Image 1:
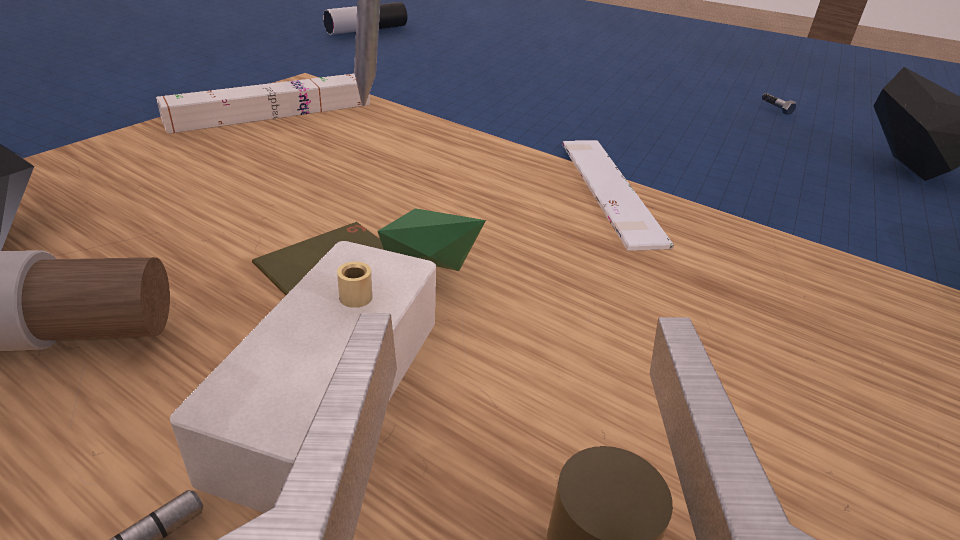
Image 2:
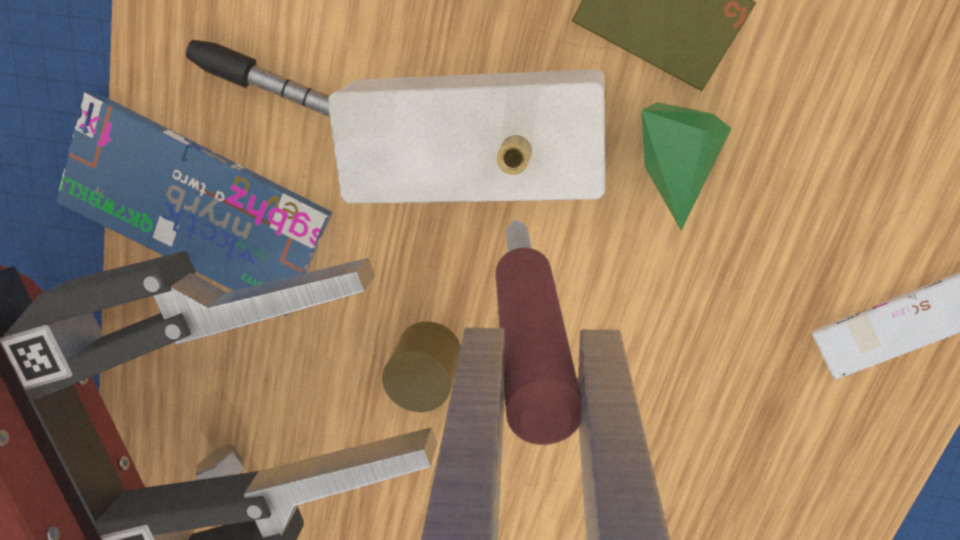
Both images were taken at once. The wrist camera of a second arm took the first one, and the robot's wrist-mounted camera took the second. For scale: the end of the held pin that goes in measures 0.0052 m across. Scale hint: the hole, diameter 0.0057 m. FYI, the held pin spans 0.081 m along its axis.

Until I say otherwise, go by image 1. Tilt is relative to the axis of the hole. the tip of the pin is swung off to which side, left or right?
left
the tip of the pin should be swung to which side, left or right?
right
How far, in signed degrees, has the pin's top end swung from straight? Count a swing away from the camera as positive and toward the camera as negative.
+7°
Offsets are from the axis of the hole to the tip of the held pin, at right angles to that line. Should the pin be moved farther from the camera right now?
No
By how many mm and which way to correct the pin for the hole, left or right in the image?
5 mm left
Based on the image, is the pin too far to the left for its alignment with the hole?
No
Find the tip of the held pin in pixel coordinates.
[363, 105]
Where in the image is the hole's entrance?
[354, 271]
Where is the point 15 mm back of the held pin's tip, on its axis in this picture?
[366, 41]
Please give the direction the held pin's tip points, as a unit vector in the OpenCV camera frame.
[-0.14, 0.88, 0.45]
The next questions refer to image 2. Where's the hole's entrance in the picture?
[512, 159]
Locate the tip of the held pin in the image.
[515, 220]
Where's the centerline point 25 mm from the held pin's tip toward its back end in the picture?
[521, 263]
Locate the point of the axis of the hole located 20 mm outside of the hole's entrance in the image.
[504, 178]
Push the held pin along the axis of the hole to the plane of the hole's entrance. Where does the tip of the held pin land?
[532, 166]
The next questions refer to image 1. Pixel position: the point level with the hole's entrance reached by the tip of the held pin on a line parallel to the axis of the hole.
[371, 262]
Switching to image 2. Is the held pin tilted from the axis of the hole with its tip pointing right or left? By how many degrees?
9 deg left
